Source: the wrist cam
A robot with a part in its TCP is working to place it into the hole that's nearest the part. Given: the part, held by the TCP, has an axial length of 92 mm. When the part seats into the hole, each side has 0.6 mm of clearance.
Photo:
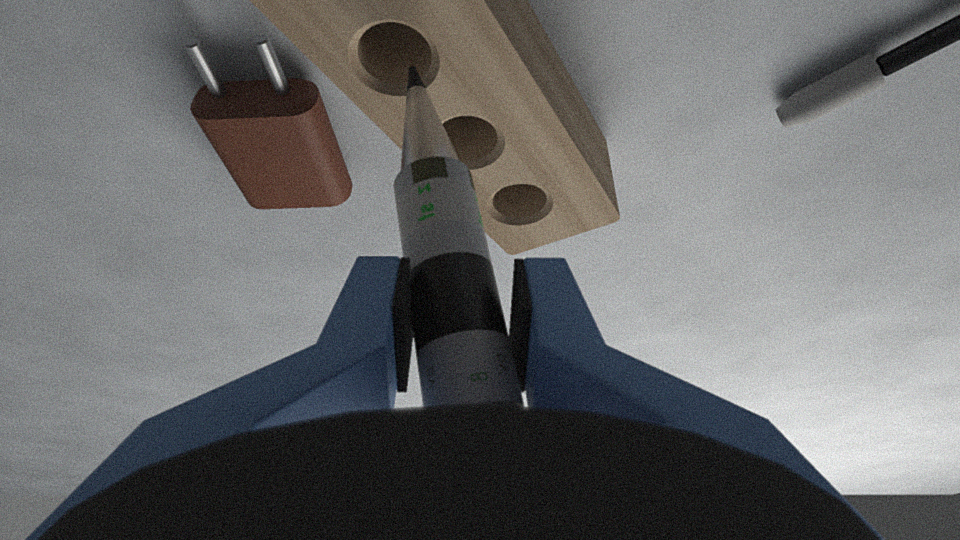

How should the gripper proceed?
Tilt the part's rear end 10° left, pivoting on its leading end. Shift the part 4 mm left and 1 mm to the near side. Then slide it straight in.
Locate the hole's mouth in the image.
(394, 60)
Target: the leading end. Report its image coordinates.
(412, 68)
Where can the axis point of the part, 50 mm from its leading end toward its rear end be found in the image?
(444, 246)
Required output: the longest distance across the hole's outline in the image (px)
76 px
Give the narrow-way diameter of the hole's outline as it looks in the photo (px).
61 px
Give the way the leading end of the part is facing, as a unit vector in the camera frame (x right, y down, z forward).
[-0.18, -0.85, 0.50]
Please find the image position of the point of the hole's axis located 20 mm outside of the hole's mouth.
(387, 123)
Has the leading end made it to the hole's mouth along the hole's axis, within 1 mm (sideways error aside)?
Yes
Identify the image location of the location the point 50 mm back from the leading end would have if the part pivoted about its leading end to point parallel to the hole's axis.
(398, 248)
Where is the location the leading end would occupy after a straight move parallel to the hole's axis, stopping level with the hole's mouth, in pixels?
(412, 67)
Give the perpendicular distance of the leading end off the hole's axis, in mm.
4 mm
